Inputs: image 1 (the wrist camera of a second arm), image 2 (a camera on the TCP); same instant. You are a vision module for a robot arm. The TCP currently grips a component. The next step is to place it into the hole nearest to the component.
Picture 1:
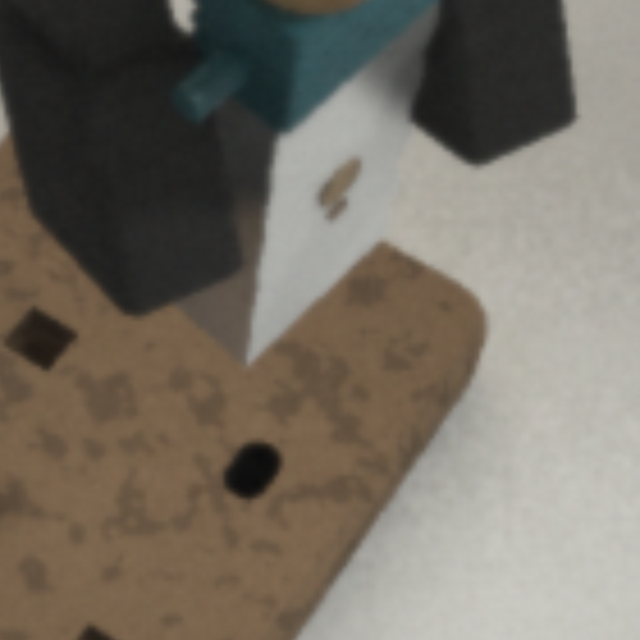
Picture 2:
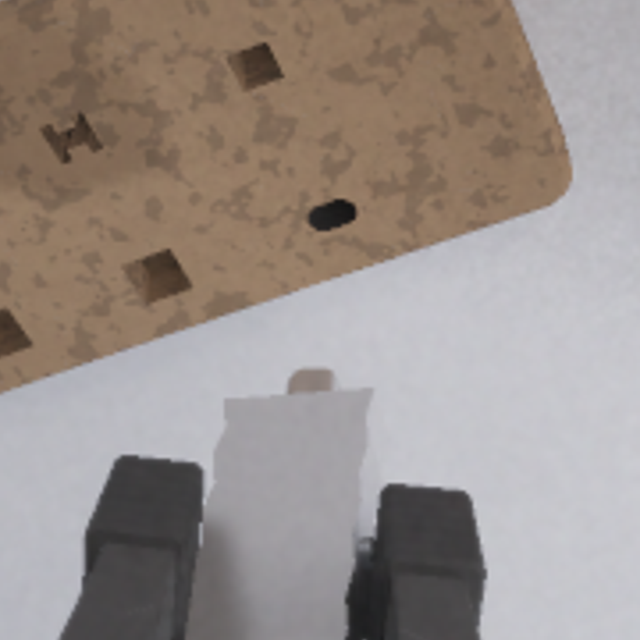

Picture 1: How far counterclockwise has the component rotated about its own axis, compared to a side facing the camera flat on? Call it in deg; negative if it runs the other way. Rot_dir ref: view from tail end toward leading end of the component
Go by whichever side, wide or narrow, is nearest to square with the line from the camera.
-35

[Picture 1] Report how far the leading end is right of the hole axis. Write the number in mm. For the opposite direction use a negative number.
-1.1

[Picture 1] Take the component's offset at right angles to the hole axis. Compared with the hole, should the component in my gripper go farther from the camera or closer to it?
It should go farther from the camera.

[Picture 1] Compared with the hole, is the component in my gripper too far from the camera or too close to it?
It's too close to the camera.

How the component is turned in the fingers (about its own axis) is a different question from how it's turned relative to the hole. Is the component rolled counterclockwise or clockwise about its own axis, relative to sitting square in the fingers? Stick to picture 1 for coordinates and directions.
counterclockwise

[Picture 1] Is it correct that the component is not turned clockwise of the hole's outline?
No

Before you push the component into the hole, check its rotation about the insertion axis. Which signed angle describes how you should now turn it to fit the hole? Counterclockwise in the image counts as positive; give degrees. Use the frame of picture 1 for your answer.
+10°

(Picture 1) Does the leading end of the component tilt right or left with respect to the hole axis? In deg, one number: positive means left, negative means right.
-1

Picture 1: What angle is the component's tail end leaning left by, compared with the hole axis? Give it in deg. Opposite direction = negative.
1

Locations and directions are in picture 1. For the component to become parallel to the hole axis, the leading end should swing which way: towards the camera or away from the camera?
towards
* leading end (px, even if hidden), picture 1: (272, 299)
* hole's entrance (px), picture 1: (252, 470)
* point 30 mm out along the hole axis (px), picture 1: (297, 258)
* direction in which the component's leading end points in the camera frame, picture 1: [0.05, 0.55, 0.83]
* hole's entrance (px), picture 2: (332, 215)
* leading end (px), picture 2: (314, 377)
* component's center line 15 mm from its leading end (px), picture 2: (296, 494)
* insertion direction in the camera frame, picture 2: [-0.08, -0.65, 0.75]
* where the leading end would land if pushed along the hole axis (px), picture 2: (314, 218)
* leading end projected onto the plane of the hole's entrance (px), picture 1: (235, 484)

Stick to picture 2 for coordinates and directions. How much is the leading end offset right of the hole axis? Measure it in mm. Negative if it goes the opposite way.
-2.0

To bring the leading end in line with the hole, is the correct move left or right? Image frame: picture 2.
right
